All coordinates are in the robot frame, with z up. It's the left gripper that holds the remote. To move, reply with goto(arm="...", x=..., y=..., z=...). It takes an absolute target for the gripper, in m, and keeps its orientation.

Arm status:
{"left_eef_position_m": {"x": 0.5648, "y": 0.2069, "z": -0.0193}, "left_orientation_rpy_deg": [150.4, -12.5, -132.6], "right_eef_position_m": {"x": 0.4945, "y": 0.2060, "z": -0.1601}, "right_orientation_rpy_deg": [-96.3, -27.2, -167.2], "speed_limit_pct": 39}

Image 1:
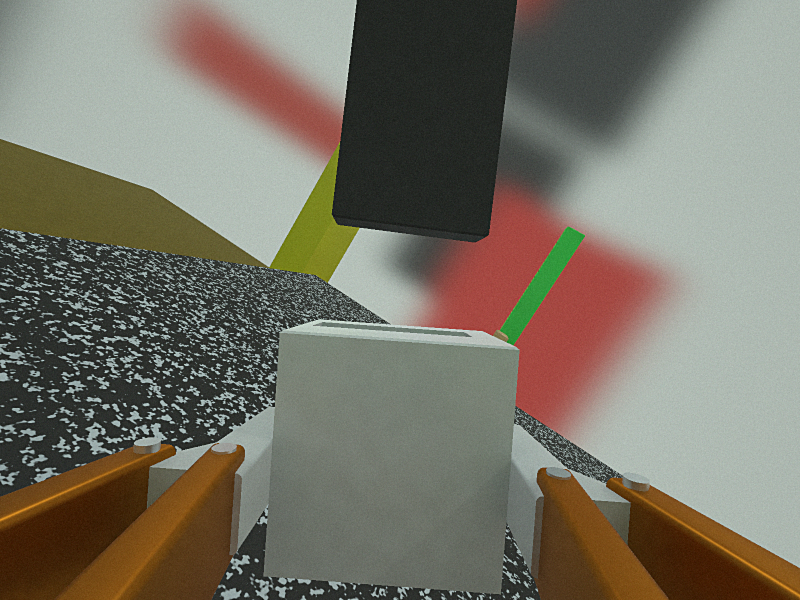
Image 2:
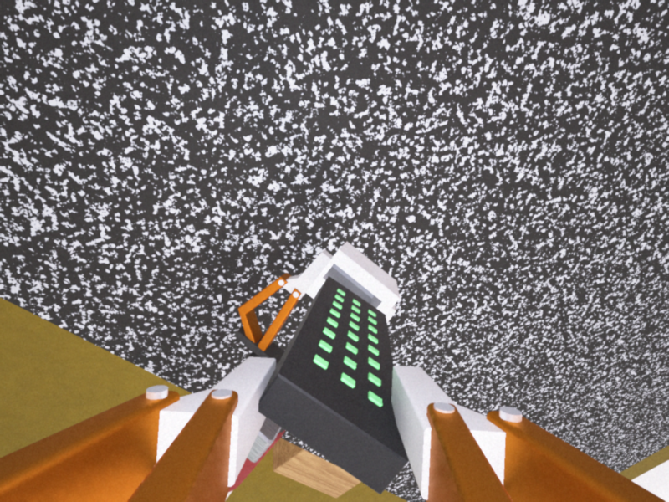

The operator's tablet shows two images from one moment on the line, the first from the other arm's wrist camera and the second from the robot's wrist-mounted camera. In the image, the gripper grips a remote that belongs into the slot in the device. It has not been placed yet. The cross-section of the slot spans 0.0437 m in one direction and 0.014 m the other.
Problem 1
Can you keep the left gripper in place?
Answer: goto(arm="left", x=0.5648, y=0.2069, z=-0.0193)
